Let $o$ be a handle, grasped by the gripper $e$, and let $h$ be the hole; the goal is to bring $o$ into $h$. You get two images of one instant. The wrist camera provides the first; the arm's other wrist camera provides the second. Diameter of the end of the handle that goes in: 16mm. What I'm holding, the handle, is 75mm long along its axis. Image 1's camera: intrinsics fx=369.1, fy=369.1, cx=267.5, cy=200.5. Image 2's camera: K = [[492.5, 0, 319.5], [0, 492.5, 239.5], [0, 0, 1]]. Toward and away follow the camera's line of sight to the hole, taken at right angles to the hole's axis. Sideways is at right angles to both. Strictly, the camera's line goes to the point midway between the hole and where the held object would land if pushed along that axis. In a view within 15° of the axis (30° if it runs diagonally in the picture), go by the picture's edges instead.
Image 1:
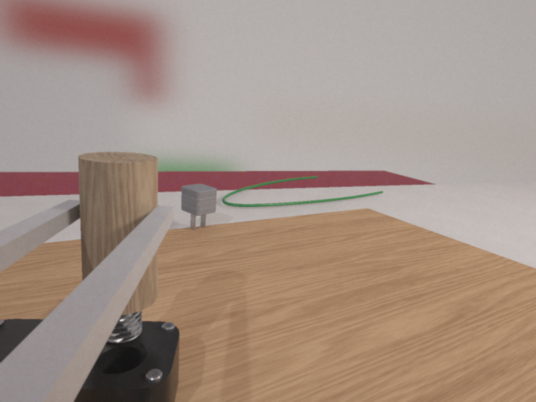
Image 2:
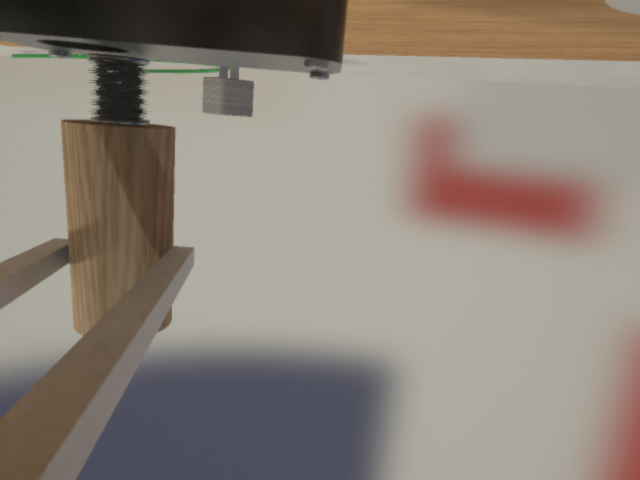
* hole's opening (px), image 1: (119, 355)
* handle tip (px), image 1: (122, 333)
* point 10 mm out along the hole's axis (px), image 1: (119, 333)
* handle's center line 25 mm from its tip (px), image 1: (121, 279)
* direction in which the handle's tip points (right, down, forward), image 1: [-0.08, 0.97, 0.25]
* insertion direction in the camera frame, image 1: [-0.08, 0.97, 0.25]
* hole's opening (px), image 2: (83, 46)
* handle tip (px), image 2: (119, 57)
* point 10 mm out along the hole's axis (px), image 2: (85, 90)
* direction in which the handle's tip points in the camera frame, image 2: [0.08, -0.96, -0.25]
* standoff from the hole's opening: 1 mm
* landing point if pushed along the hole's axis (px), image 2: (119, 54)
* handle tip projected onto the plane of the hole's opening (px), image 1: (122, 334)
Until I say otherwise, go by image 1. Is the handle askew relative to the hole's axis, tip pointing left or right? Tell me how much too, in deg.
0 degrees
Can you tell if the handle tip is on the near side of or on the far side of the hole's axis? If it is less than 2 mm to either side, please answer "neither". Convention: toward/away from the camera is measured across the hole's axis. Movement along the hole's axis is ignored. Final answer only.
far side
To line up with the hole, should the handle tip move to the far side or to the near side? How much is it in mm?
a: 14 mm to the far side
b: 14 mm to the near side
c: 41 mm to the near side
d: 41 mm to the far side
b
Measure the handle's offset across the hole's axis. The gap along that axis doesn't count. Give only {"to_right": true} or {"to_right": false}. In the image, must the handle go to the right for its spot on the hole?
{"to_right": false}
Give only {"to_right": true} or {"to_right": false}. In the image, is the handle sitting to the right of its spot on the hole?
{"to_right": true}
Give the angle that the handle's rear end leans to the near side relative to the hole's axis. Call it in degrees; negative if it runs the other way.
0
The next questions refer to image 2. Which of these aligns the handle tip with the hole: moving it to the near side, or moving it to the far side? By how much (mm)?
11 mm to the near side
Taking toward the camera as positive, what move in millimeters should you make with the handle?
11 mm
